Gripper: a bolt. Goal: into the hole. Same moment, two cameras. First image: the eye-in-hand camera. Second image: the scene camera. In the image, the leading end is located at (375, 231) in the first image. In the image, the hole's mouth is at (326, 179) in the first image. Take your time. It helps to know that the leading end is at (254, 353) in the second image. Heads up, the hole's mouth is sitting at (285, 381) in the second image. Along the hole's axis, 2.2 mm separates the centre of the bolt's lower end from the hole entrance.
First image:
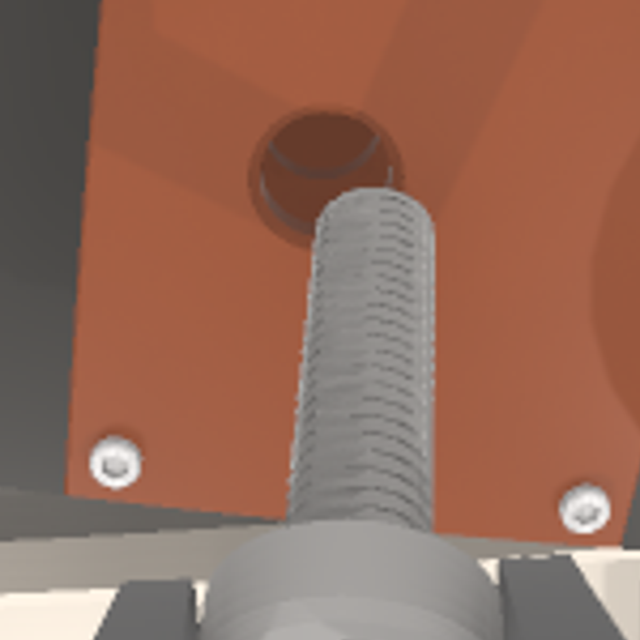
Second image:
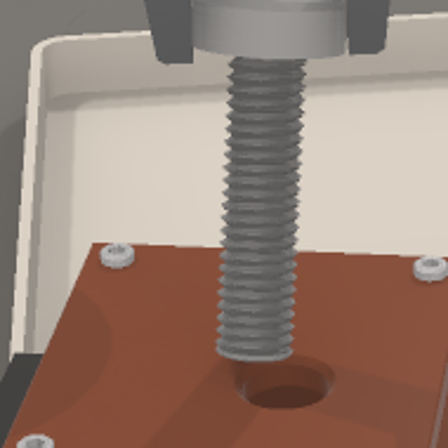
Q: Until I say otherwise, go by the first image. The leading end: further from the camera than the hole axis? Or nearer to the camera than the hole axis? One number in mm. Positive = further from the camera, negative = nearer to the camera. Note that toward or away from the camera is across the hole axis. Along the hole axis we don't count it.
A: 5.2
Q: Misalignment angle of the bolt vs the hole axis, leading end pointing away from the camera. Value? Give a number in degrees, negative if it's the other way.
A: -17.5
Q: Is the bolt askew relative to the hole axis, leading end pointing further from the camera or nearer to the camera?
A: nearer
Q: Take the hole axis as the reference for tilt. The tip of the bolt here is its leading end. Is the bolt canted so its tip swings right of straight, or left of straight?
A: Right
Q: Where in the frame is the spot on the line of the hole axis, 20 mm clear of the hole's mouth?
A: (331, 254)
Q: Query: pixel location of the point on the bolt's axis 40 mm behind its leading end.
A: (357, 550)
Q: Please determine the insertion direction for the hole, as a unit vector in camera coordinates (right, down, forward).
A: [-0.06, -0.37, 0.93]
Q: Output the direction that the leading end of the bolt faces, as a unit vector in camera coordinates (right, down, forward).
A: [0.03, -0.64, 0.77]
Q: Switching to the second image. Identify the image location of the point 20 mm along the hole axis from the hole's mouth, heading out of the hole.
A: (279, 266)
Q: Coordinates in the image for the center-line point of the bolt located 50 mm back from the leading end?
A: (269, 23)
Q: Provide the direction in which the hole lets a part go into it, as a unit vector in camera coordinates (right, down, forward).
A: [0.04, 0.83, 0.56]
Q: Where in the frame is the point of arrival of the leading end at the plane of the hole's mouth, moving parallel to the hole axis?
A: (254, 365)
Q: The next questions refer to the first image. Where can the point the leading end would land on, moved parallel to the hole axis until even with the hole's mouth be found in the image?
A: (374, 223)
